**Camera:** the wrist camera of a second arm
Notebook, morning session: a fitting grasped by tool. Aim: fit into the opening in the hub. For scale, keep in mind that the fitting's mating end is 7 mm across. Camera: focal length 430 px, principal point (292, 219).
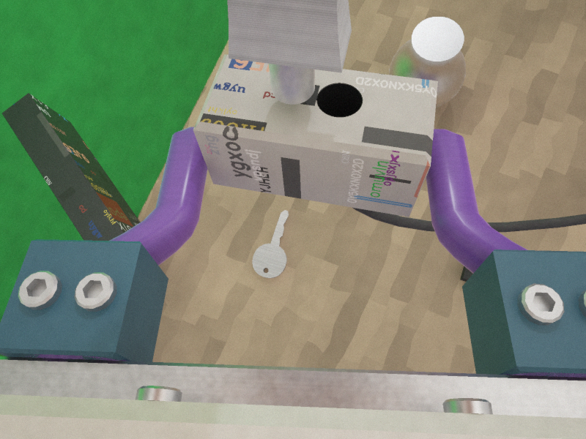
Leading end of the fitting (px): (293, 88)
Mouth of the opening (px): (339, 99)
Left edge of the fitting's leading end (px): (271, 89)
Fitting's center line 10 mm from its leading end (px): (290, 36)
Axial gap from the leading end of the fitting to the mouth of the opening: 2.8 mm
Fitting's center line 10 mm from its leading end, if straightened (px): (290, 36)
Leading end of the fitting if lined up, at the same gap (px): (340, 87)
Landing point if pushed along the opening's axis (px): (293, 101)
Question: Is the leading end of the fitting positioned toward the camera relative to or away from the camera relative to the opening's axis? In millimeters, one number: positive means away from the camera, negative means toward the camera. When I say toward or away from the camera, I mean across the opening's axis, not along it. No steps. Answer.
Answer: -0.4
